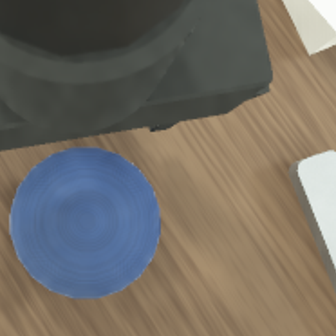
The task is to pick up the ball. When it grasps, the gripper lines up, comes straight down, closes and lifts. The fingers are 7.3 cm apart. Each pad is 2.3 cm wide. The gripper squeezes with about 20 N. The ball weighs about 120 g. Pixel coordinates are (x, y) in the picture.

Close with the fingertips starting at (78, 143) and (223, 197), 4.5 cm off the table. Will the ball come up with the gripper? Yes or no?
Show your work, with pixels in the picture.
Way in: a finger hits the ball at (69, 162).
Answer: No
